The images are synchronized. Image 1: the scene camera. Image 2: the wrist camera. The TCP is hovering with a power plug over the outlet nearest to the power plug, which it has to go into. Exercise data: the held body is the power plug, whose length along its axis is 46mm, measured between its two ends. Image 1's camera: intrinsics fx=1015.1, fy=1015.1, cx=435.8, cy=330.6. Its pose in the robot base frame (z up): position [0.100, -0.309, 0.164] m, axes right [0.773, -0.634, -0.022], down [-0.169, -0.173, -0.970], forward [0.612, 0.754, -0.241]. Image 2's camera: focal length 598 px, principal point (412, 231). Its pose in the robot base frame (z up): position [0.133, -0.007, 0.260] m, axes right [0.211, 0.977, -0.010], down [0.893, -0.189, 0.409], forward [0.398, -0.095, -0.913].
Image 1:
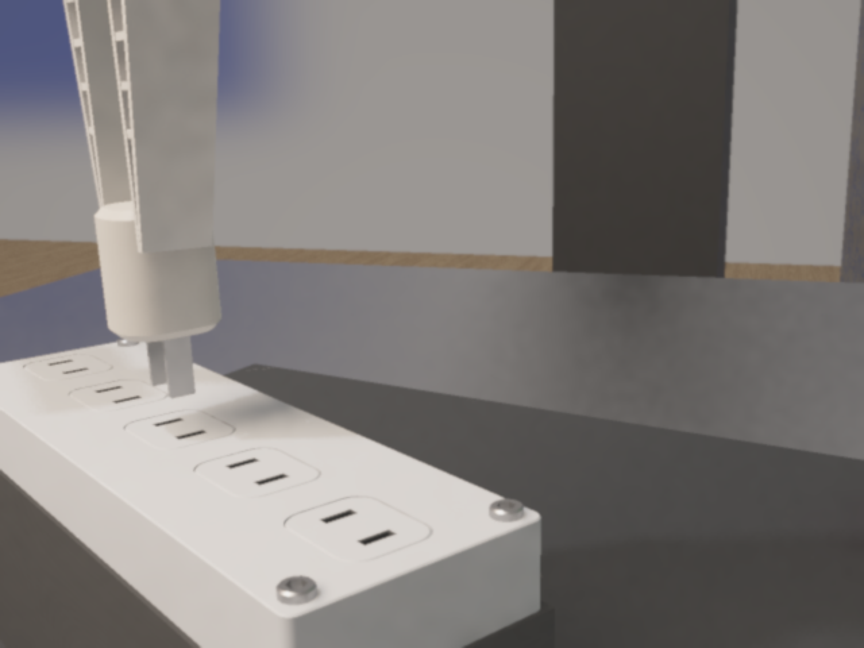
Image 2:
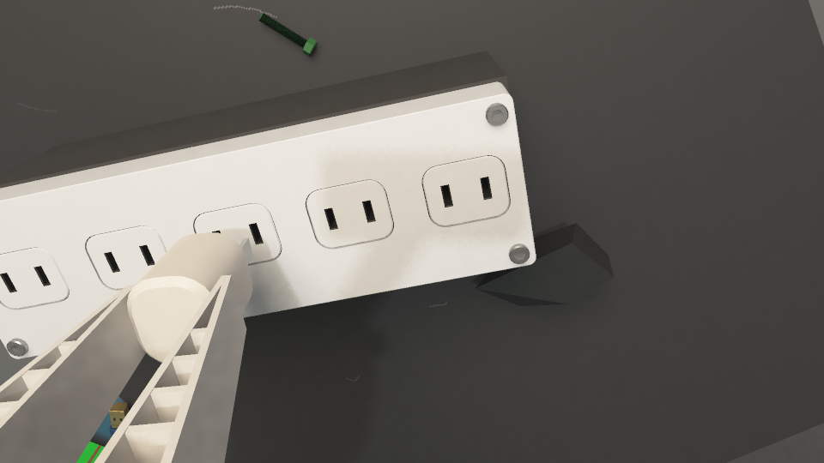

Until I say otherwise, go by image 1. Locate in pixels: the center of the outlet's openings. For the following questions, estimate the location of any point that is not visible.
(179, 428)

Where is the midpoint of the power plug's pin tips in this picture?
(173, 389)

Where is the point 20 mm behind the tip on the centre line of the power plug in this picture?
(164, 310)

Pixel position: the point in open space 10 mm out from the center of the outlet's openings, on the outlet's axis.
(176, 389)

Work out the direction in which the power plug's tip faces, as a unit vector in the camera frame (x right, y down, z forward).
[0.04, 0.97, 0.26]

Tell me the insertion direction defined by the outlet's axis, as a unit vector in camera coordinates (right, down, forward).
[0.02, 0.97, 0.24]

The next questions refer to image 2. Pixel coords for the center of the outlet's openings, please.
(237, 237)

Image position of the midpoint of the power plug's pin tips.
(229, 248)

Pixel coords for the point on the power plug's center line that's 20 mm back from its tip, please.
(208, 278)

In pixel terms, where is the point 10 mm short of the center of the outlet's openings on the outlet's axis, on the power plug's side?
(229, 250)

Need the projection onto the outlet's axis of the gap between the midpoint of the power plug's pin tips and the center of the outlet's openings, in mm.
10 mm

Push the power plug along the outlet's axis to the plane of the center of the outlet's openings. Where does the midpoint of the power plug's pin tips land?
(238, 235)

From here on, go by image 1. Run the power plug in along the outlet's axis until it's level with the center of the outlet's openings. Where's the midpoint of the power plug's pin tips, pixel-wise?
(176, 428)

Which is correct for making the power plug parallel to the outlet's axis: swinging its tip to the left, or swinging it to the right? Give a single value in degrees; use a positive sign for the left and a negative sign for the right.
+1

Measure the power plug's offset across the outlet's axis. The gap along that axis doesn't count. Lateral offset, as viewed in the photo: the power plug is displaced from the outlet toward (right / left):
Left

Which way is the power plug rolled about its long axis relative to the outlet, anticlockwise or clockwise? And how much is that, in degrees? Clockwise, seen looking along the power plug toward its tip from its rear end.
clockwise, 5°

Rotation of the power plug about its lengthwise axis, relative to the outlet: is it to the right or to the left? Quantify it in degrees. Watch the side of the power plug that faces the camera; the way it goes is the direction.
left, 5°
